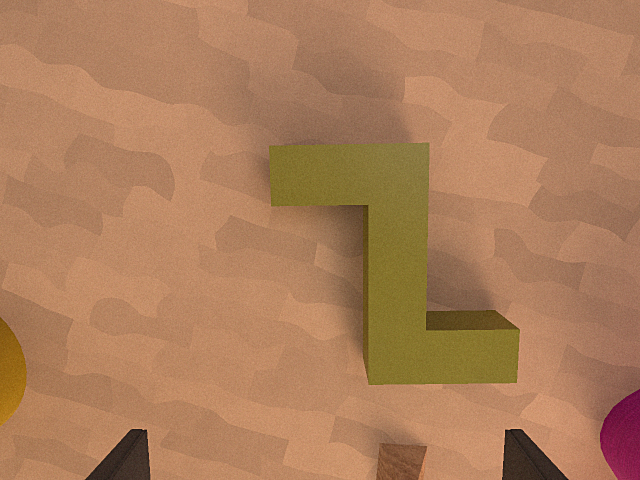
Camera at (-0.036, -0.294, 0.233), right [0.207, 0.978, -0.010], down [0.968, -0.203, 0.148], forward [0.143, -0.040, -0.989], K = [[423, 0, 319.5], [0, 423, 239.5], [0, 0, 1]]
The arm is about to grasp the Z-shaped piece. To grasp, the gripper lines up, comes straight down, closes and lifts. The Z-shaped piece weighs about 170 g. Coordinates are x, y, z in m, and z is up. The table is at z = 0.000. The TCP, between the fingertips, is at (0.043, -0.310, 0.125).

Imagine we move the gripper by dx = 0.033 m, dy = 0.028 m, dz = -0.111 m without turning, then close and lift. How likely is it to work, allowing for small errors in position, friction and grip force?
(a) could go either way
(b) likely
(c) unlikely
c

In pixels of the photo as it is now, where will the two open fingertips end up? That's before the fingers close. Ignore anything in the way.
(297, 374) and (478, 374)

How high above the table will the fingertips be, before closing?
0.013 m
